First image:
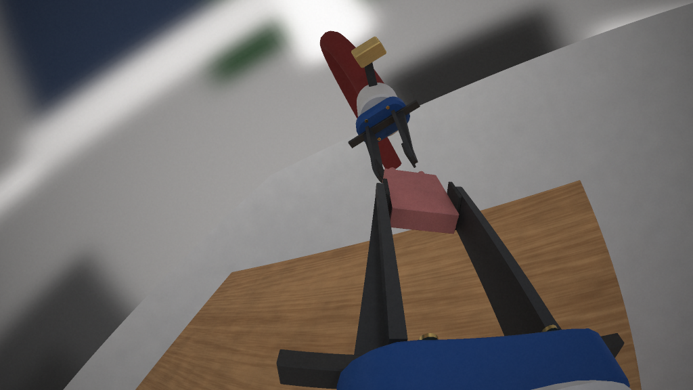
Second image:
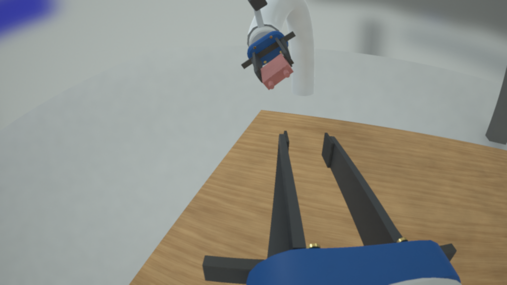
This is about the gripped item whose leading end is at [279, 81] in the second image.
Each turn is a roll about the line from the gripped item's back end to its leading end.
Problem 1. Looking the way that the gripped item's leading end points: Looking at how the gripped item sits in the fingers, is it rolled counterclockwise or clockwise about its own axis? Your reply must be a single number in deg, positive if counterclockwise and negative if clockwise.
-4.7
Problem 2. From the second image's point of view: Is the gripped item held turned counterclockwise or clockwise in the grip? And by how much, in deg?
4.7 degrees counterclockwise
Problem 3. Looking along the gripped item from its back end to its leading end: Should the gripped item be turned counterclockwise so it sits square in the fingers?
yes
